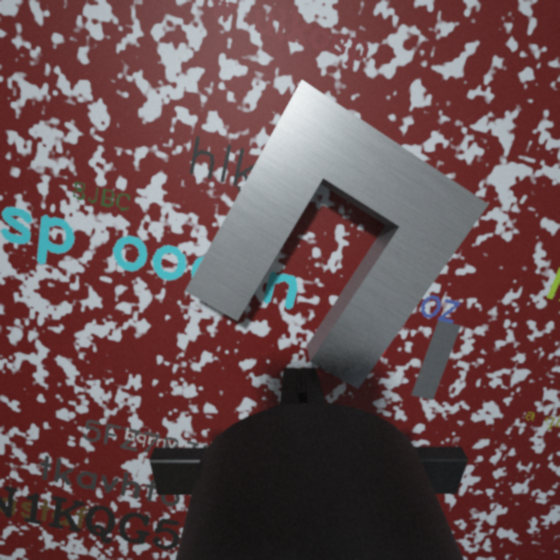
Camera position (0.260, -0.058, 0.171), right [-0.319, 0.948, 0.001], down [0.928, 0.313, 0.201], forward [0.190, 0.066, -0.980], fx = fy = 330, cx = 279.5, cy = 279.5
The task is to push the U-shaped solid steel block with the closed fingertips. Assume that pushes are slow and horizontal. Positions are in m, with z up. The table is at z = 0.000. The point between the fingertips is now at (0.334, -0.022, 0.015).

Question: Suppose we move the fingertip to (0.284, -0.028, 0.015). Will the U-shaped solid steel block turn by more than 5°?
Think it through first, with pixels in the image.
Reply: The push goes from (299, 375) to (323, 281).
In the image, it goes mostly up.
The center of mass is at (336, 235).
The push's line passes through the center of mass.
Pushing up, through the center of mass, slides it with almost no turn.
Answer: No.
